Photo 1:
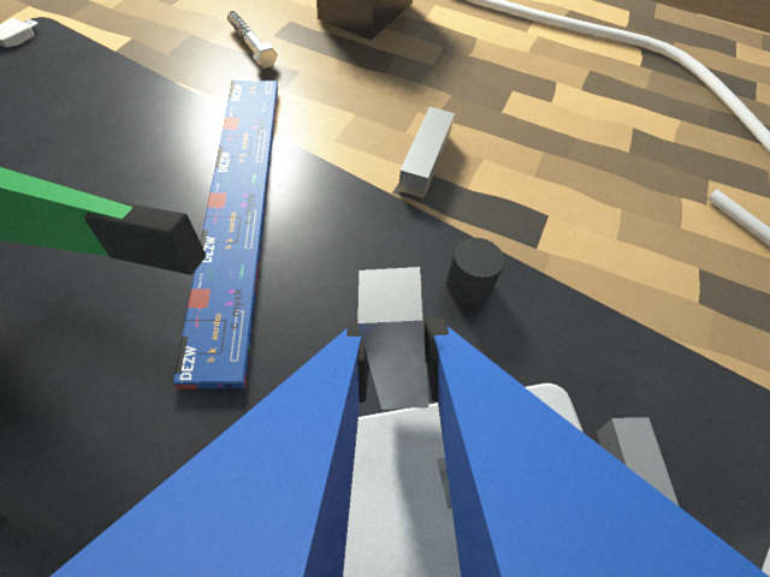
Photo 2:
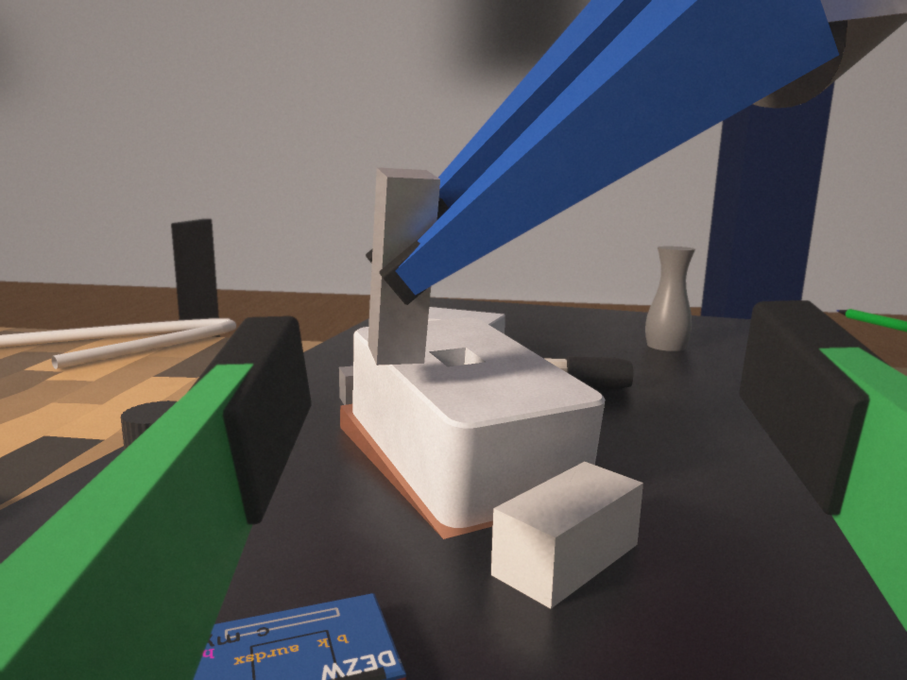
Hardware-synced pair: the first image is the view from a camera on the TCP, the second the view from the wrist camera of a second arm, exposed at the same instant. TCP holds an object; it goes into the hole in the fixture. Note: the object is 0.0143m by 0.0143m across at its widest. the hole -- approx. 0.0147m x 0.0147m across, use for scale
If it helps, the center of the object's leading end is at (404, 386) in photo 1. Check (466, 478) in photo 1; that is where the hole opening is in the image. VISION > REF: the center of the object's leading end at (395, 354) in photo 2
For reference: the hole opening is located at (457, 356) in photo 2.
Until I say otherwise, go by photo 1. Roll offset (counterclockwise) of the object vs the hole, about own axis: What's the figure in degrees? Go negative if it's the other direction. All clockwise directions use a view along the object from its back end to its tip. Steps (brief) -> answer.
Across its tip, its midline runs from (381, 387) to (427, 385)
Matched to the hole, that would run from (382, 391) to (427, 381)
So it's rolled about 10° clockwise
Answer: -10

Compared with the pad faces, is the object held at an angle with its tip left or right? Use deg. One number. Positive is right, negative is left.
4

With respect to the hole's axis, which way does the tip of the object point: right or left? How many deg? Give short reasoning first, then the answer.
Tip at (404, 386)
50 mm back along its center line: (391, 302)
If it were straight, that would be at (405, 300)
The difference has a component of 13.5 px left
At about 4.26 px/mm, that's 13.5 / 4.26 = 3.2 mm
Its back end leans asin(3.2 / 50) = 4° that way, so its tip points right
Answer: right, 4 degrees

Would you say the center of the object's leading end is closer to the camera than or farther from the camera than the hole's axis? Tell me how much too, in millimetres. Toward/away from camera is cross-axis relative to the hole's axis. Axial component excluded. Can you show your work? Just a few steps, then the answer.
Photo 1: tip at (404, 386), hole at (466, 478)
Photo 2: tip at (395, 354), hole at (457, 356)
Let g be the gap along the axis, d the offset away from photo 1's camera, and s the offset to the right in photo 1
s ≈ -22.3 mm
In photo 1 it looks 17.7 mm out along the axis: 0.27 g + 0.94 d + 0.23 s = 17.7
In photo 2 it looks -0.6 mm out along the axis: 0.93 g - 0.05 d + 0.35 s = -0.6
Solving: g = 8.9 mm, d = 21.7 mm
Answer: farther, 21.7 mm

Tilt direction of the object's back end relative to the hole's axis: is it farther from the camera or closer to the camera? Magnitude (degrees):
closer, 1 degree
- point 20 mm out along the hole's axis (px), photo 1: (473, 459)
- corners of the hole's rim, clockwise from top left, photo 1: (436, 458), (483, 449), (497, 499), (448, 509)
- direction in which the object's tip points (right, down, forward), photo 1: [0.09, 0.54, 0.84]
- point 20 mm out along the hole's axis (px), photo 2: (461, 300)
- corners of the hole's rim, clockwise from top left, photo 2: (428, 351), (465, 347), (486, 361), (447, 366)
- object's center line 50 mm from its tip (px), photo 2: (406, 187)
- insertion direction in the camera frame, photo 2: [-0.07, 0.94, 0.34]
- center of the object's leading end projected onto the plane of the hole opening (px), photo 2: (394, 381)
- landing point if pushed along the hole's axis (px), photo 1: (404, 397)
